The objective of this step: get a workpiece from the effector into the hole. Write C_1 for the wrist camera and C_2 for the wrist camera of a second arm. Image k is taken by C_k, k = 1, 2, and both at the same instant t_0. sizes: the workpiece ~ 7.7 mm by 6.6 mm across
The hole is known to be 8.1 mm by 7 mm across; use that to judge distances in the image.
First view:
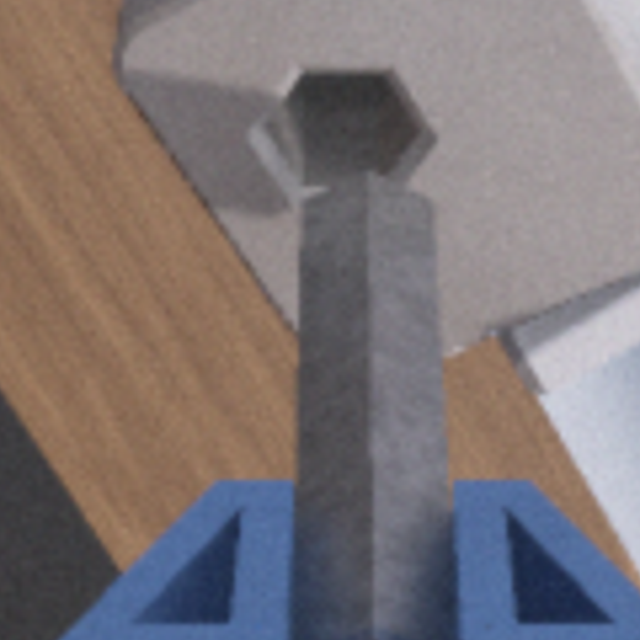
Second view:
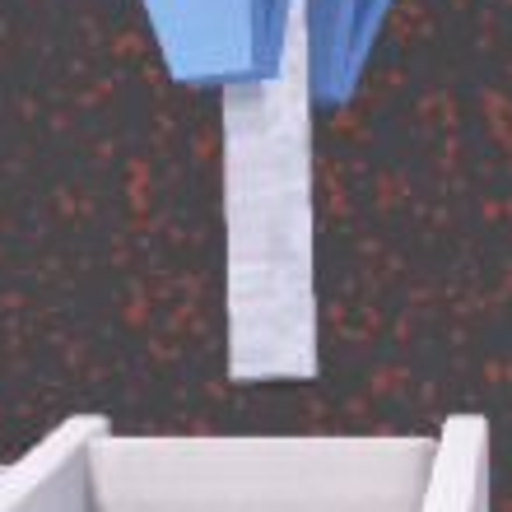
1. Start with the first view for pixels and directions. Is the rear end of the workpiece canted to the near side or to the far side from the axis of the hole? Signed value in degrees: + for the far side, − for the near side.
1
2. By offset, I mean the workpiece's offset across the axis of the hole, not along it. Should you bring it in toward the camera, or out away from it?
In toward the camera
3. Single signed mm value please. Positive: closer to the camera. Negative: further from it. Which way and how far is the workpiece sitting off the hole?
-2.2
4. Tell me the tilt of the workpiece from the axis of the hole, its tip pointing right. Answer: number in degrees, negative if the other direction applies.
0
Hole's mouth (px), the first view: (342, 138)
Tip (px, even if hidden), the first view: (367, 227)
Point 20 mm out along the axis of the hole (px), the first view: (339, 368)
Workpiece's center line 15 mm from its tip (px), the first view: (370, 413)
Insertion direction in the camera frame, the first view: [0.00, -0.56, 0.83]
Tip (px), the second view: (275, 385)
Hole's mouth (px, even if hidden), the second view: (307, 447)
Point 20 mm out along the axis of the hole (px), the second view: (306, 199)
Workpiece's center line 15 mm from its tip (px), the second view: (270, 198)
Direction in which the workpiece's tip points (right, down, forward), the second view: [0.03, 1.00, -0.03]
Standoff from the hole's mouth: 5.0 mm
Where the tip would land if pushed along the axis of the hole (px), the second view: (275, 448)
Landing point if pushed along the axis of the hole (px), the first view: (367, 174)
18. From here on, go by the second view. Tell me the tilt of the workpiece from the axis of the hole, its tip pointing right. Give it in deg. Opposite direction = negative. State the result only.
1
